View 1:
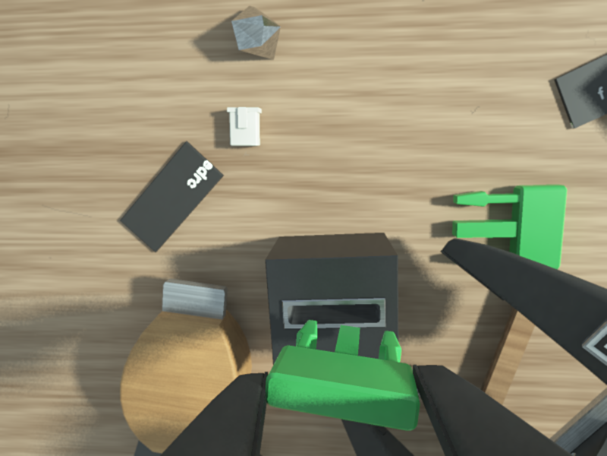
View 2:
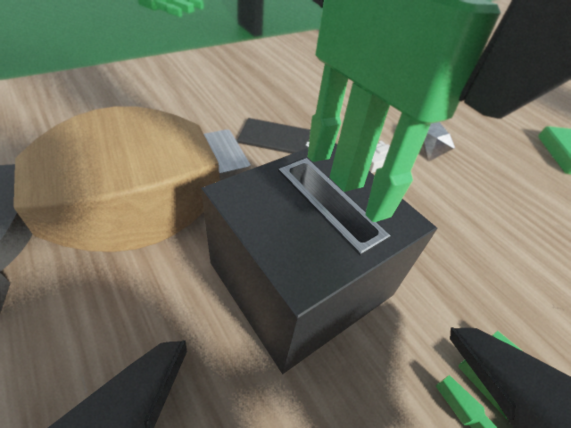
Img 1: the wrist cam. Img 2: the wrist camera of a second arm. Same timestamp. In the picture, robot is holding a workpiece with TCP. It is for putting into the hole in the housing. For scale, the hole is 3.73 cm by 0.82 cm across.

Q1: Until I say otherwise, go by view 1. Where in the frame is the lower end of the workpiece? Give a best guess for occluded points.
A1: [349, 334]
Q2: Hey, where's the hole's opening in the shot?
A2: [333, 314]
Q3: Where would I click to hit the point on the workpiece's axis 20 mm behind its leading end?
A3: [346, 356]
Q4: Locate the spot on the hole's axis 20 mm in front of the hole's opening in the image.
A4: [333, 337]
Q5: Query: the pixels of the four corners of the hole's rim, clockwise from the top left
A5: [287, 305], [380, 303], [380, 322], [288, 324]
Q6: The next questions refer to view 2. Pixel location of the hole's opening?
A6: [330, 199]
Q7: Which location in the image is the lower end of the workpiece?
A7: [345, 183]
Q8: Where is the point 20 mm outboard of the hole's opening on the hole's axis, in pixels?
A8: [344, 149]
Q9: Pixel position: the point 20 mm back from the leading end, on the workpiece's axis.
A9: [364, 117]
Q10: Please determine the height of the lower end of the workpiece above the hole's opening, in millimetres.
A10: 12.8
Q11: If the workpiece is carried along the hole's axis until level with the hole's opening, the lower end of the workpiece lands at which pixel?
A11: [336, 213]
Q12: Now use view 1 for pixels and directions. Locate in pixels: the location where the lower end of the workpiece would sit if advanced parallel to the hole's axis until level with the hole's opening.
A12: [348, 319]
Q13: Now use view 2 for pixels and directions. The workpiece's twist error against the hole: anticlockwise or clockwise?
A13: The twist error is clockwise.
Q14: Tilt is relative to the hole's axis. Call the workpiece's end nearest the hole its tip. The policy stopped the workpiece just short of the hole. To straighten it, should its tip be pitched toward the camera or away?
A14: Its tip should be pitched away from the camera.
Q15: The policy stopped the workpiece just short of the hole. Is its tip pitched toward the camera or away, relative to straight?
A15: Its tip is pitched toward the camera.
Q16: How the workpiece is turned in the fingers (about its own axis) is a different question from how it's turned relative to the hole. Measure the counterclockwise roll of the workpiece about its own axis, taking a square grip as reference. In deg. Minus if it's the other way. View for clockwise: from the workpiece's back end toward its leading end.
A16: -8
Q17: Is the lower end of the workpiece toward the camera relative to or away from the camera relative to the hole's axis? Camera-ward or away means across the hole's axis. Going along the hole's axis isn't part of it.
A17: Toward
